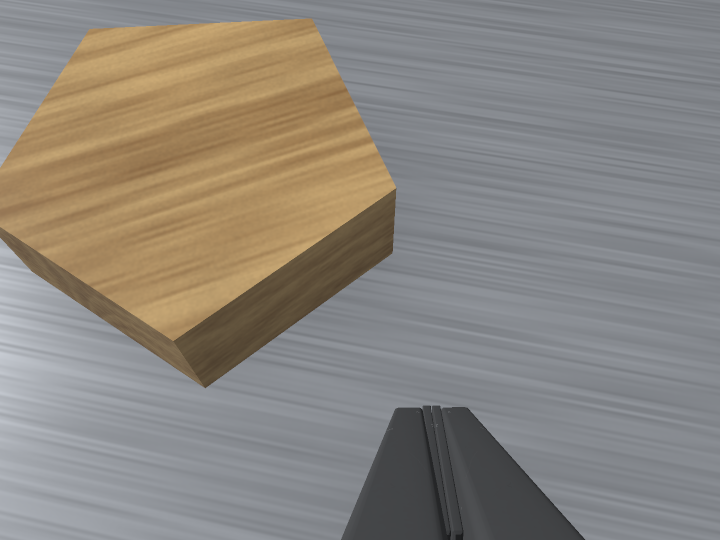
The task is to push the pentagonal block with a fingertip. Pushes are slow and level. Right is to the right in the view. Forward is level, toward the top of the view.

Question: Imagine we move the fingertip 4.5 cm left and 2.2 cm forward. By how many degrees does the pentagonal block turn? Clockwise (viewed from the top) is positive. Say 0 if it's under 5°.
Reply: 20

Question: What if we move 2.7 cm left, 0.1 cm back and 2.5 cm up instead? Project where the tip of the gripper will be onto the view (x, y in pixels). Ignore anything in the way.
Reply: [242, 409]
